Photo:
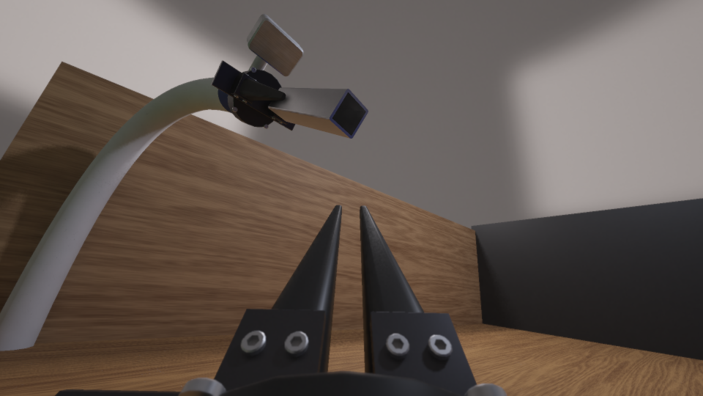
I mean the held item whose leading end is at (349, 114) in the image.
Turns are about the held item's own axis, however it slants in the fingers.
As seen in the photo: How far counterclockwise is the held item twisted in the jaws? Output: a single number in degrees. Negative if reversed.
-6

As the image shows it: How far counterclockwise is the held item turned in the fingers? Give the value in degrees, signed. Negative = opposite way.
-6
